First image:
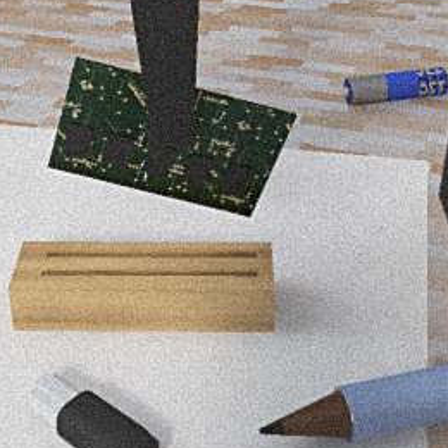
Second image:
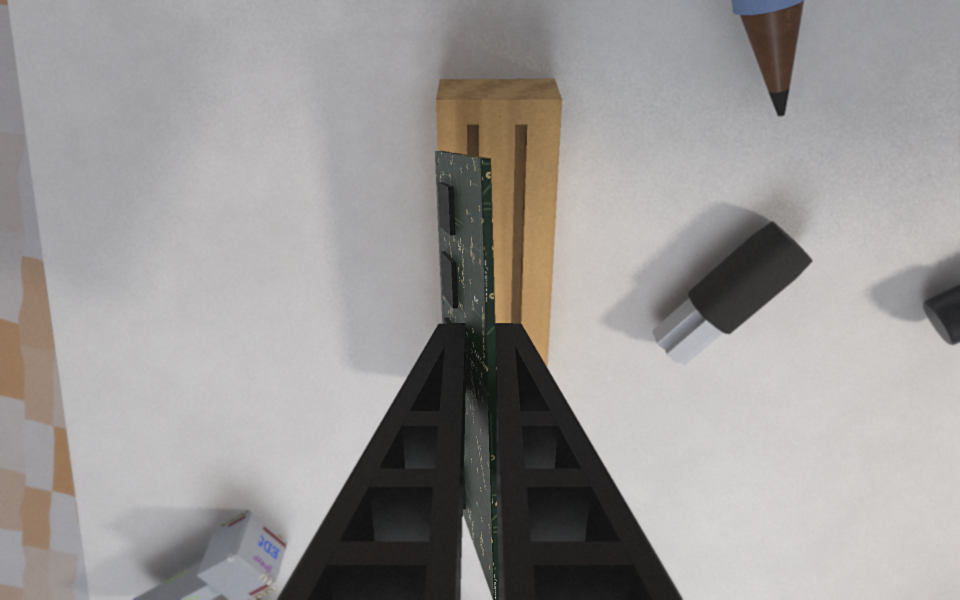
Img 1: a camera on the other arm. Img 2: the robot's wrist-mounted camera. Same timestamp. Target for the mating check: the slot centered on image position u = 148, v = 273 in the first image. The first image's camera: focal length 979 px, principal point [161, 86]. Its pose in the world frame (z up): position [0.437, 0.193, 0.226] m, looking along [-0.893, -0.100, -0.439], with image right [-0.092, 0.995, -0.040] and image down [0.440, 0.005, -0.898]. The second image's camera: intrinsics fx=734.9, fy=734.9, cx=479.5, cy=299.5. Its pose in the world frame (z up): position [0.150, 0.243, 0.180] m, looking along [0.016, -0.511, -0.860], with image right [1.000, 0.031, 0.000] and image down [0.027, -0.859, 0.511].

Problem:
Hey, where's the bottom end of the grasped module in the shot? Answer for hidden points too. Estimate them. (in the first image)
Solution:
[150, 191]
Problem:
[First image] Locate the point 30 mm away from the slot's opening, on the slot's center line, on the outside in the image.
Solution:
[144, 200]
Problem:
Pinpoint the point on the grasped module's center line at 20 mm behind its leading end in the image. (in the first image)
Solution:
[164, 151]
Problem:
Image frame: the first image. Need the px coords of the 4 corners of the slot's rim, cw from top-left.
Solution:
[43, 270], [255, 271], [256, 276], [42, 275]
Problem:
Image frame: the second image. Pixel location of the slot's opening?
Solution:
[517, 272]
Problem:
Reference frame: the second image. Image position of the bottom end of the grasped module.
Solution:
[445, 320]
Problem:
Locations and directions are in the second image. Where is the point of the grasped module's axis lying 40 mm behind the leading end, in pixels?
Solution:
[480, 377]
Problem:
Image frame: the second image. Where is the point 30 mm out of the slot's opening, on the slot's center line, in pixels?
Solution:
[523, 339]
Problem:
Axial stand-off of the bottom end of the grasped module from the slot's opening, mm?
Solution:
23 mm
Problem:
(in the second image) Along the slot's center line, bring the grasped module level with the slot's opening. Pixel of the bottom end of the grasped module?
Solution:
[449, 271]
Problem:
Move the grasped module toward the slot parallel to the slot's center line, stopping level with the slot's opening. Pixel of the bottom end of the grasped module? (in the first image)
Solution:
[152, 244]
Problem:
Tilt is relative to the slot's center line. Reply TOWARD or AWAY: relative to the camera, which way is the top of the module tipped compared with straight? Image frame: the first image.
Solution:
TOWARD
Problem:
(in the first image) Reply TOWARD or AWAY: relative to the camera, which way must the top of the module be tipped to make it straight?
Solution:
AWAY
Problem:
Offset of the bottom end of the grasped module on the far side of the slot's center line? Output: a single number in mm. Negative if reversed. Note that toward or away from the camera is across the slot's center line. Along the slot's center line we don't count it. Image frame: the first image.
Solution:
17
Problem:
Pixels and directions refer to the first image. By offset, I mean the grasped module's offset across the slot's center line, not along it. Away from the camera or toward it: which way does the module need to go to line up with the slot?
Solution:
toward
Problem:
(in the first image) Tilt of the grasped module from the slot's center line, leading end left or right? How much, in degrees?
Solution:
left, 16 deg
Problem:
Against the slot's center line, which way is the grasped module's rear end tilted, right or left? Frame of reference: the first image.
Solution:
right
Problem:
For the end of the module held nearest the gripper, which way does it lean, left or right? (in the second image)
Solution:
right
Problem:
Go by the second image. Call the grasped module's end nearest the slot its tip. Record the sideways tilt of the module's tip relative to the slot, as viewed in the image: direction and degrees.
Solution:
Left, 11°
